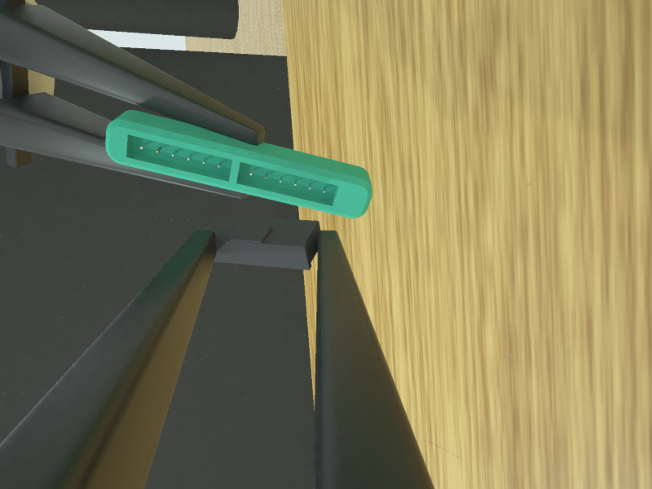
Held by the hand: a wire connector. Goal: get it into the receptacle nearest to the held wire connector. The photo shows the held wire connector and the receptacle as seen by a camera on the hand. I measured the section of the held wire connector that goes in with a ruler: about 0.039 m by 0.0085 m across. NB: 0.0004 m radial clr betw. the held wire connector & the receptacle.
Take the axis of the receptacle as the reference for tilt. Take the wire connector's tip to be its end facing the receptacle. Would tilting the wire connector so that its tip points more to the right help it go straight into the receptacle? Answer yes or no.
no

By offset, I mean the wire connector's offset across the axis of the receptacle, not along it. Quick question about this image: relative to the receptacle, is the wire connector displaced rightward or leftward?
It's displaced leftward.

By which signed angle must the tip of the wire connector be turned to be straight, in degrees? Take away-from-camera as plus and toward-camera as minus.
+11°

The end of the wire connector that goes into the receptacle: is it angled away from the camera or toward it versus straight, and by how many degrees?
Toward the camera, 11°

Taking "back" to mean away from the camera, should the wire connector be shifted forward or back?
forward

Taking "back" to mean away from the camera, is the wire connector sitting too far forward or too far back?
too far back

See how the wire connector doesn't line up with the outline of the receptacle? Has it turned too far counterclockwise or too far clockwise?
counterclockwise

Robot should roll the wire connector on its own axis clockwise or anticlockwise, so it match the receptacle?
clockwise

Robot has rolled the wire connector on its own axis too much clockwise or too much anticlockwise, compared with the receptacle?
anticlockwise

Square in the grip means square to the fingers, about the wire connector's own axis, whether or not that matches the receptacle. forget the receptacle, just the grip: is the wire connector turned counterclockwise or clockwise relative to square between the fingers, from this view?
counterclockwise

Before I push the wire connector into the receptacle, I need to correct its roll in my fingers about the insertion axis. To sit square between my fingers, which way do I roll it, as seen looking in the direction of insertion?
Clockwise

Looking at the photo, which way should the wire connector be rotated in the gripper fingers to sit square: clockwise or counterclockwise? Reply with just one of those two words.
clockwise
